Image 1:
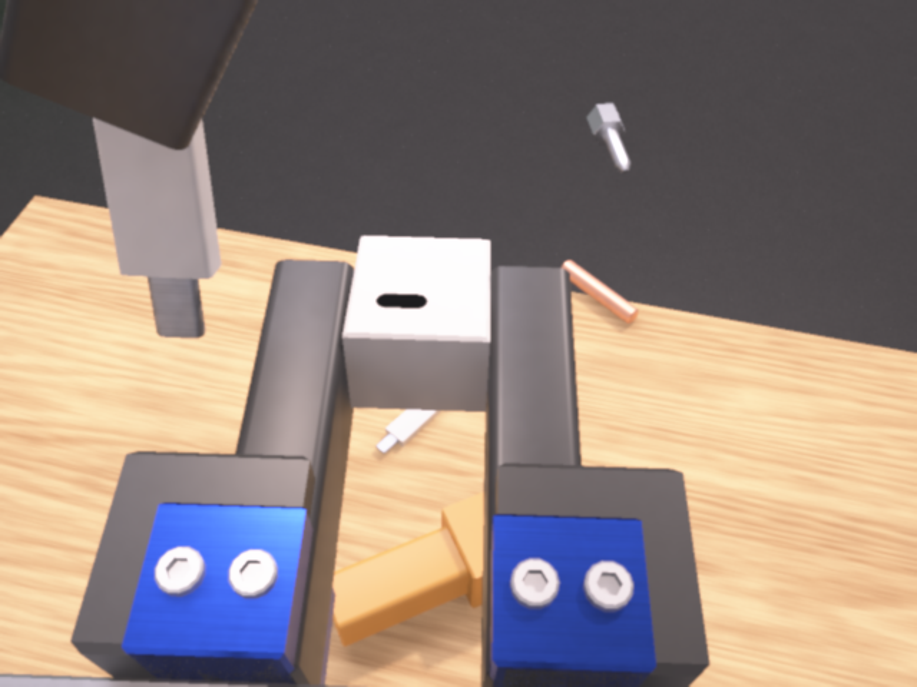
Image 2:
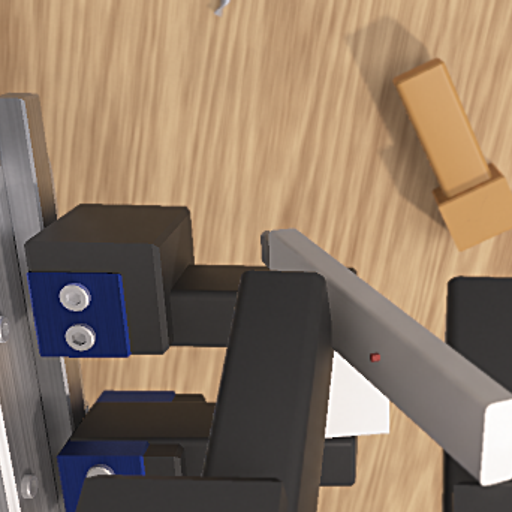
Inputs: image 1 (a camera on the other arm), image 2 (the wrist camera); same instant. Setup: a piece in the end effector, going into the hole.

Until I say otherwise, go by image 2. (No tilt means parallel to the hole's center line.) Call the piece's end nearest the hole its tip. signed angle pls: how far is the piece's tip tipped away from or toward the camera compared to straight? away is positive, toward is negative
-3°

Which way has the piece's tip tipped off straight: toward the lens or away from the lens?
Toward the lens, by 3°.

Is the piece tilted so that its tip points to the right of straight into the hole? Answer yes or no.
no

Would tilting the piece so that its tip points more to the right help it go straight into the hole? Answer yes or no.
yes

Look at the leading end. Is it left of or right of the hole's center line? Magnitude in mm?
left, 5 mm

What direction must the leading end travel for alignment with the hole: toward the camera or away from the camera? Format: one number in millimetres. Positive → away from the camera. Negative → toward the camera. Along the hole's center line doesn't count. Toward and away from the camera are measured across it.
+31

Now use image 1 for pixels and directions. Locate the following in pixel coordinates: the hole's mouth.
[401, 300]

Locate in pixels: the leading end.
[181, 334]

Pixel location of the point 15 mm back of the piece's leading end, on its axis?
[165, 232]

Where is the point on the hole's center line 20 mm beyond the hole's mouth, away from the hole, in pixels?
[396, 186]

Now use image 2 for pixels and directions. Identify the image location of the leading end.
[266, 247]

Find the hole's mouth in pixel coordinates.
[316, 385]

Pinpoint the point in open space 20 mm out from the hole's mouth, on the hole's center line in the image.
[326, 430]

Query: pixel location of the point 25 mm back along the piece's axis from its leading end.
[314, 287]

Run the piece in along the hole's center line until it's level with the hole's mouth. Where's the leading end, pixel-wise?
[266, 246]

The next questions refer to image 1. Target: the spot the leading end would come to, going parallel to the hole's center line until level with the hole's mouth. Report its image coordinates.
[182, 336]

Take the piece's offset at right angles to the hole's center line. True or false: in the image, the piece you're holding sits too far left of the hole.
True
